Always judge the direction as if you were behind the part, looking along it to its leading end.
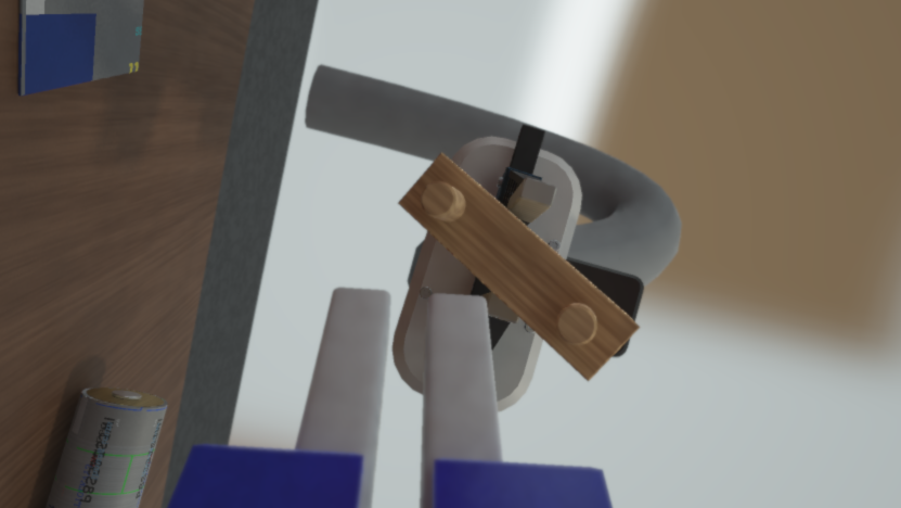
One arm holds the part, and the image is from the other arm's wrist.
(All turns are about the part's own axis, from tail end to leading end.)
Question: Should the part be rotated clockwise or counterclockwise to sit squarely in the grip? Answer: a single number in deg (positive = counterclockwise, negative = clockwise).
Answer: -26
